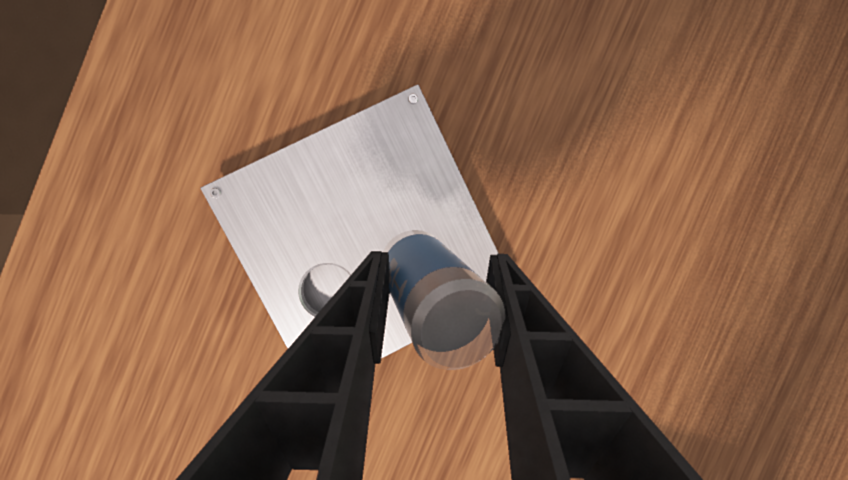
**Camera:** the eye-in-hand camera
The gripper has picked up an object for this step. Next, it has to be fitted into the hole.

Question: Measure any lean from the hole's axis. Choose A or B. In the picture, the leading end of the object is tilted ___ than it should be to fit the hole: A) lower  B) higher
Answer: B
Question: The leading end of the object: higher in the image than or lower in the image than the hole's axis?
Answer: Higher
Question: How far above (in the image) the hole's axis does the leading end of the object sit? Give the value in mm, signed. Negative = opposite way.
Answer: +20
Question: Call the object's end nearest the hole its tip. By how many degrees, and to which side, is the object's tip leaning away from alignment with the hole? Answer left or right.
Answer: 10 degrees, left
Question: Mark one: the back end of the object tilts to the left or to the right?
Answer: right
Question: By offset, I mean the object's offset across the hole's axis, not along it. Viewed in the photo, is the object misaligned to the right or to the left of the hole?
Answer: Right
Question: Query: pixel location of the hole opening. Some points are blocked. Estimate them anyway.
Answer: (327, 291)
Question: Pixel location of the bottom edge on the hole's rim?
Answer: (328, 317)
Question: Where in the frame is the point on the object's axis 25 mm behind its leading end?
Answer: (430, 285)
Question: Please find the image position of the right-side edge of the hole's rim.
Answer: (354, 291)
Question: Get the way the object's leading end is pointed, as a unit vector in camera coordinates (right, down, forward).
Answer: [-0.25, -0.26, 0.93]
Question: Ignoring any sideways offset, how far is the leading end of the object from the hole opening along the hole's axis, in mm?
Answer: Can't tell exactly from nearly end-on: roughly 28 to 48 mm. A look from the side would settle it.
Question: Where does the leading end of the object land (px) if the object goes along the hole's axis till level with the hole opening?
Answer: (407, 250)
